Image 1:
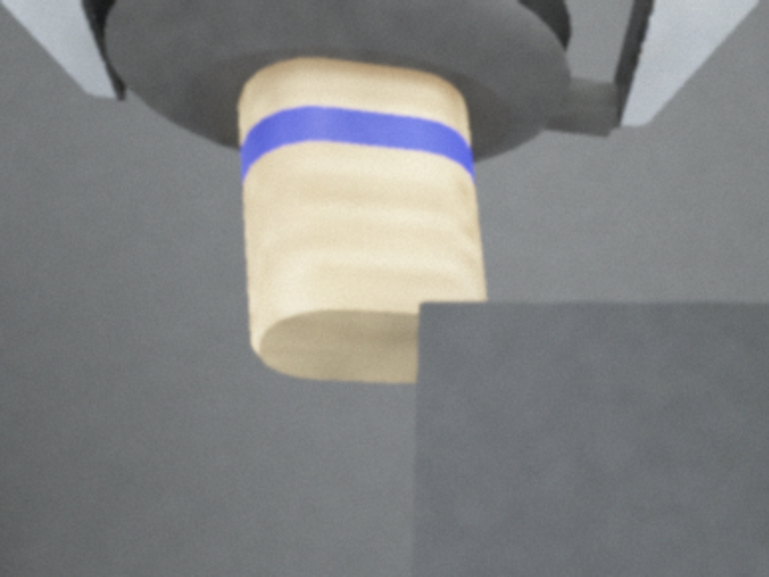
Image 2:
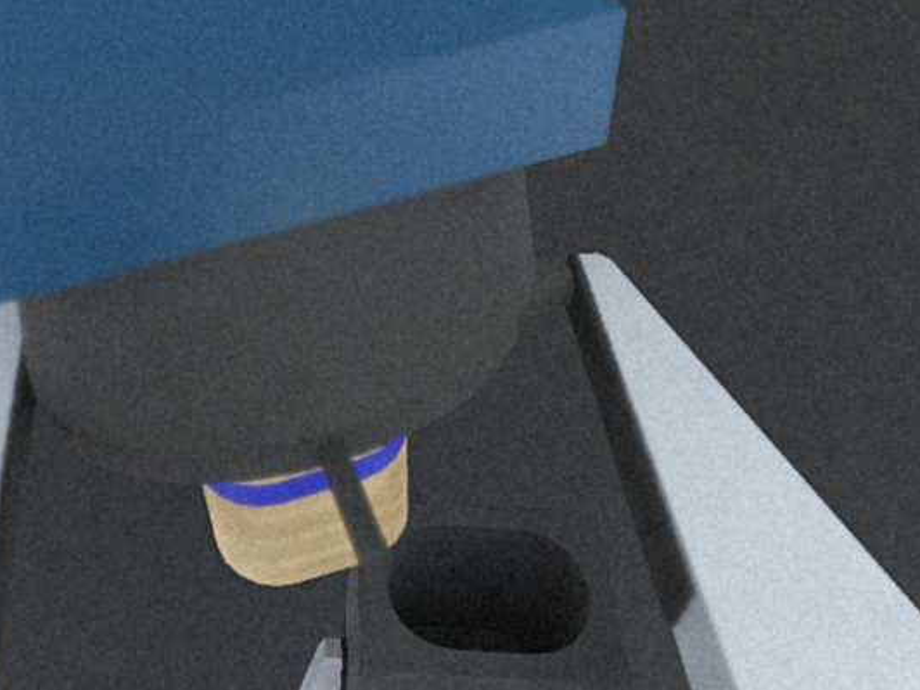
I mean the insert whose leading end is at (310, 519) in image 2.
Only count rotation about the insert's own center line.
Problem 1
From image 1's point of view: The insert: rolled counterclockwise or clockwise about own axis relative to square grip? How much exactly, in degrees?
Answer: 13° clockwise
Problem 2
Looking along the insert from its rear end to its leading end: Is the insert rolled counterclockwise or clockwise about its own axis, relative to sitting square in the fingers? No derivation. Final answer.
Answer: Counterclockwise
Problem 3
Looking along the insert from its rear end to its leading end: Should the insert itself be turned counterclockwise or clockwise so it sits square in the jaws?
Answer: Clockwise
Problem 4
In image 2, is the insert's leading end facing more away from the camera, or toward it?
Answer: Away
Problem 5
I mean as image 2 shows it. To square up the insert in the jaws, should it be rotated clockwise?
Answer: Yes
